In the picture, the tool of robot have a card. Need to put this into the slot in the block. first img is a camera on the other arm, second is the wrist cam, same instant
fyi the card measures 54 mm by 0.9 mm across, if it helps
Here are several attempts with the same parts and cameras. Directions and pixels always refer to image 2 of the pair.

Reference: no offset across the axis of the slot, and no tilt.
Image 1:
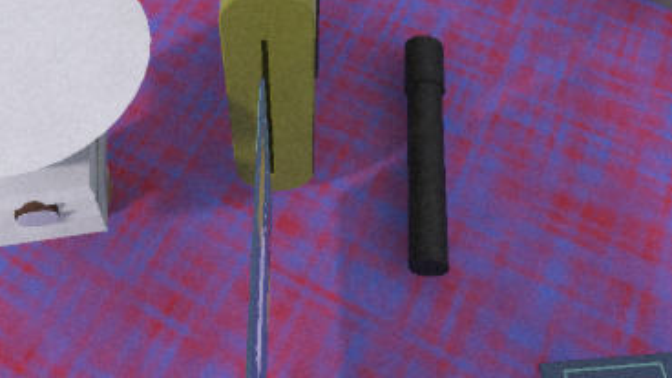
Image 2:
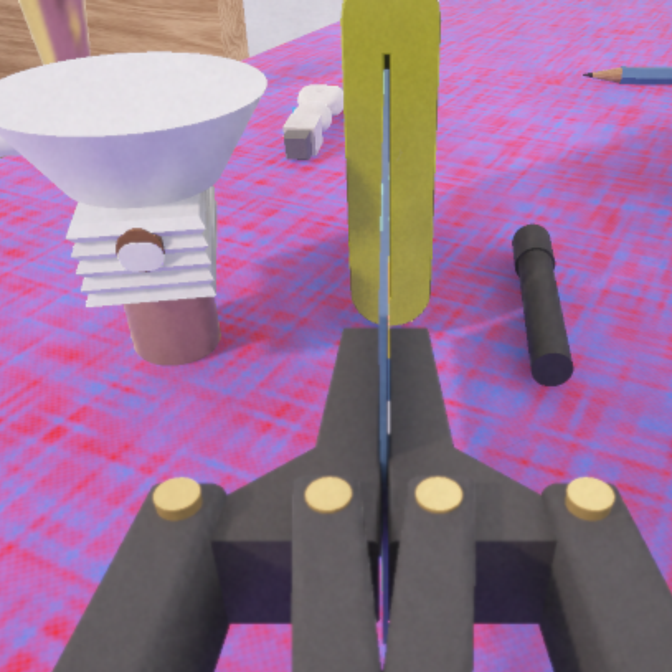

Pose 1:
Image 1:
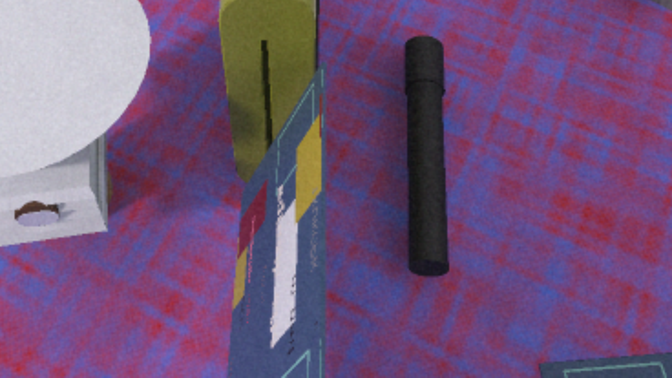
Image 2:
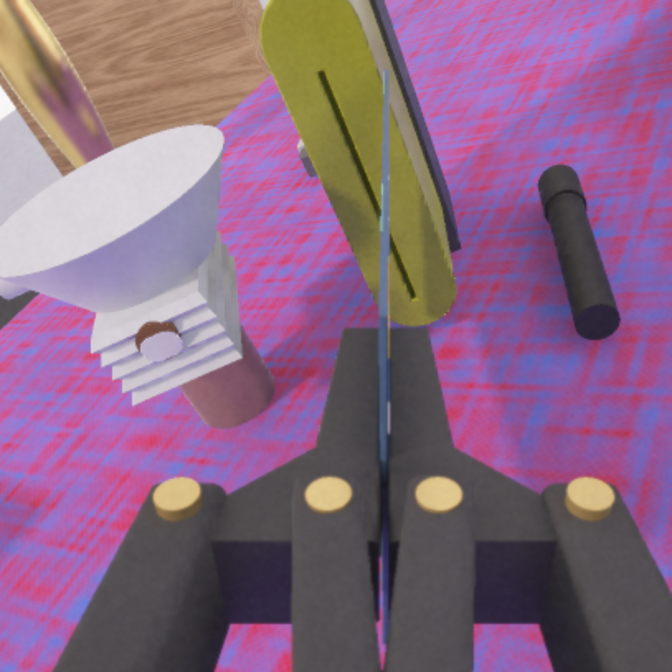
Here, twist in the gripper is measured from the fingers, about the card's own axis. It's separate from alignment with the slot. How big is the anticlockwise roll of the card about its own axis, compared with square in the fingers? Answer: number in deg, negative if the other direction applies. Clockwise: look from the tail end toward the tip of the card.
0

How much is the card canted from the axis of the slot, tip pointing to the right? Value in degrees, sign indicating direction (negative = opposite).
+2

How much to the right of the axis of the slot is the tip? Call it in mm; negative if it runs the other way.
+3.0
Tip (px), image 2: (387, 206)
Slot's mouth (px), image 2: (372, 198)
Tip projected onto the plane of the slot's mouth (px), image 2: (386, 197)

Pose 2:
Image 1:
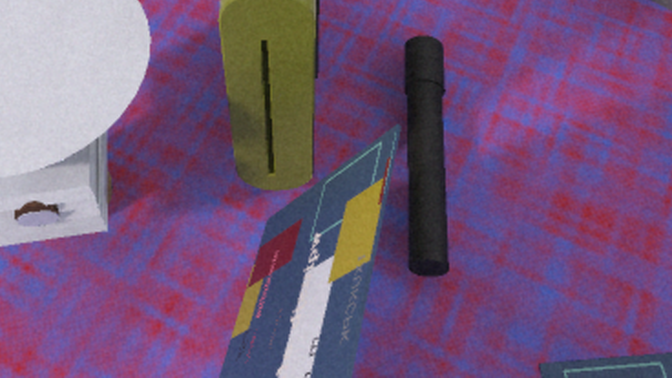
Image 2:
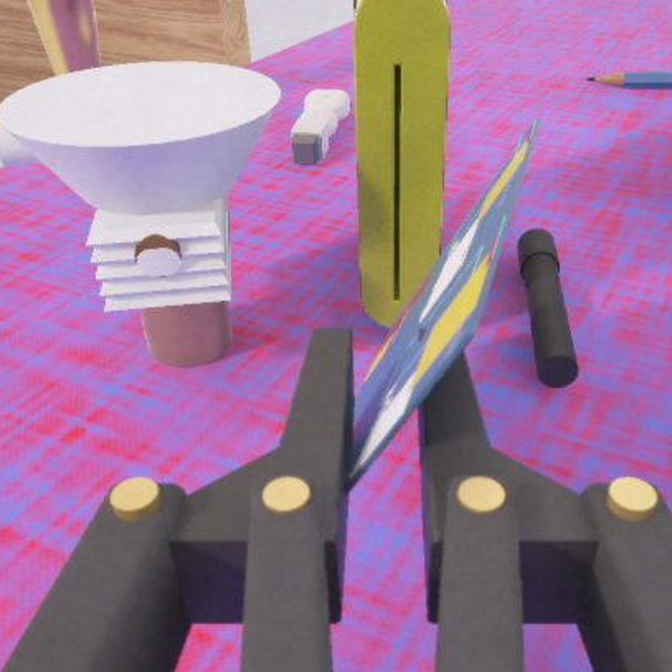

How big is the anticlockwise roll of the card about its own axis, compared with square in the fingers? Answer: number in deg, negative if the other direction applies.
-30

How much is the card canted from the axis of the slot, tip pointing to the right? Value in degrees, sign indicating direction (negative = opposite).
+13

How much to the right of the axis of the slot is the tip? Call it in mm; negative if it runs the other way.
+12.9
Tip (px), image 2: (460, 229)
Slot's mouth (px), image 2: (397, 195)
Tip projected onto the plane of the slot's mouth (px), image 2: (456, 202)

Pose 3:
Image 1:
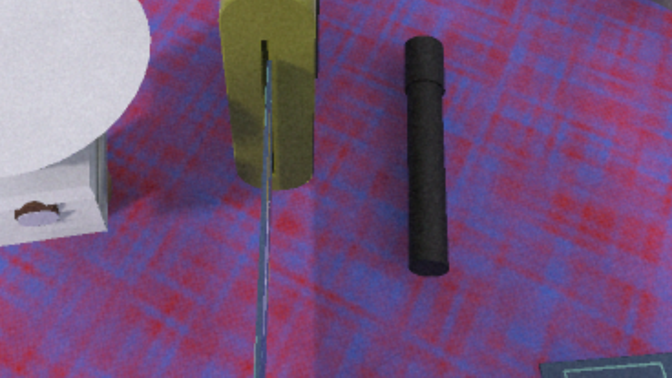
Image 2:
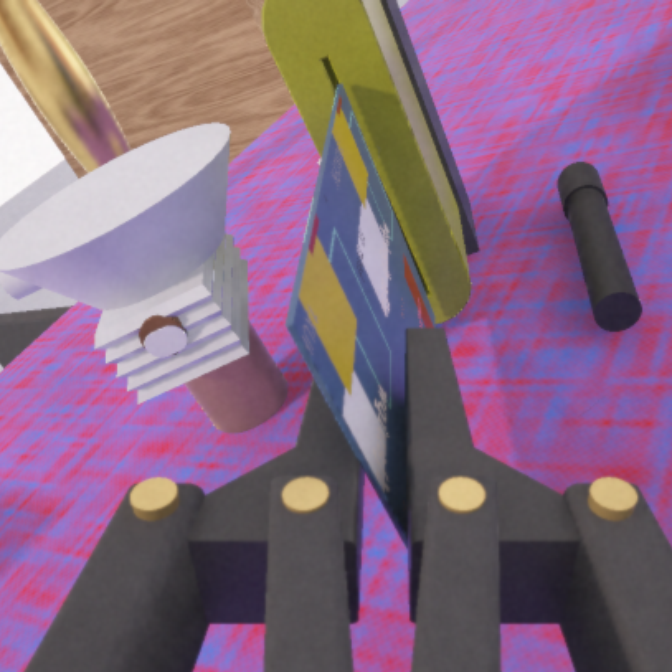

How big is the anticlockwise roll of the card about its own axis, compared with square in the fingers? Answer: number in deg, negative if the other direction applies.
+21

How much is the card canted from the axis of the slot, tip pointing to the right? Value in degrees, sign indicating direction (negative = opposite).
0

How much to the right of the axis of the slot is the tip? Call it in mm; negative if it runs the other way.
+2.0
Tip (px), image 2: (390, 210)
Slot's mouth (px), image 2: (381, 189)
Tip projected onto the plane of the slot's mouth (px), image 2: (390, 208)

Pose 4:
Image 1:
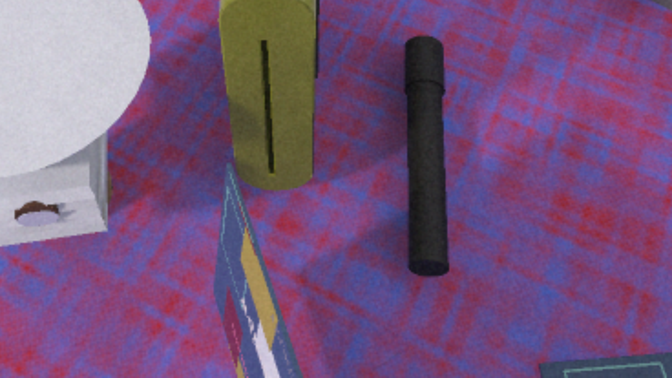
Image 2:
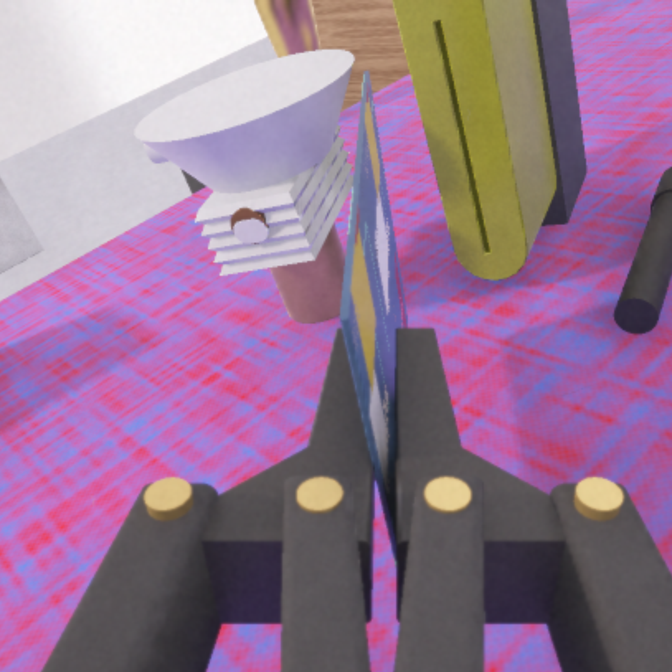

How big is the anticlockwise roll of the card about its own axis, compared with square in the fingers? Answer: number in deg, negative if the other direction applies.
+8

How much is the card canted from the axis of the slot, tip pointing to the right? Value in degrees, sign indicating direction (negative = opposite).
-20

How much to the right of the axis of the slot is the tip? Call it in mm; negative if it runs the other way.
-8.4
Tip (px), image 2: (388, 206)
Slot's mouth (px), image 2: (464, 148)
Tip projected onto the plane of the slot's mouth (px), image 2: (429, 150)

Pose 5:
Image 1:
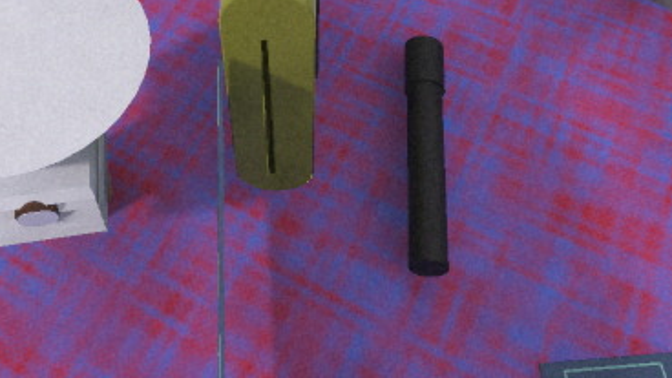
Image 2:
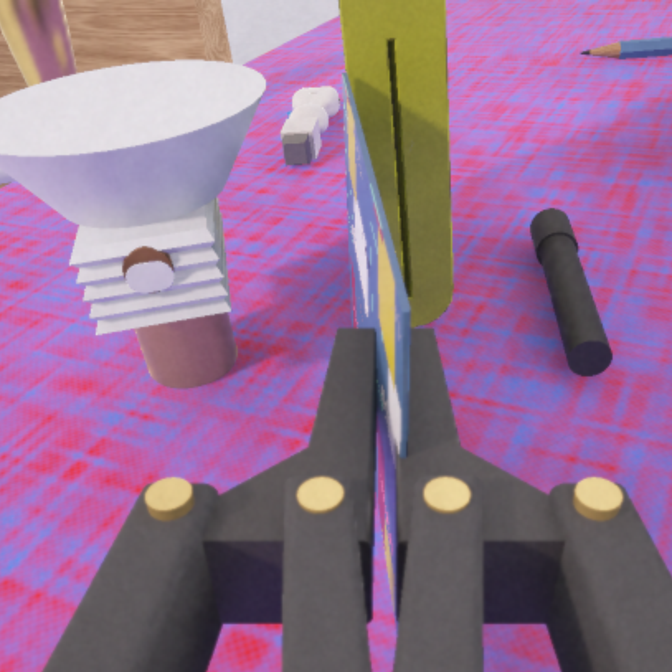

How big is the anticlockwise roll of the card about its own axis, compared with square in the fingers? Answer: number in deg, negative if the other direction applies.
0

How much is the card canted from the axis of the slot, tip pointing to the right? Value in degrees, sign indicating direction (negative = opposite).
-4

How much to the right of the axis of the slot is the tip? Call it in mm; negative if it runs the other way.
-10.9
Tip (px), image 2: (349, 209)
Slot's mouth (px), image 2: (400, 183)
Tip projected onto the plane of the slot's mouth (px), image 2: (349, 207)
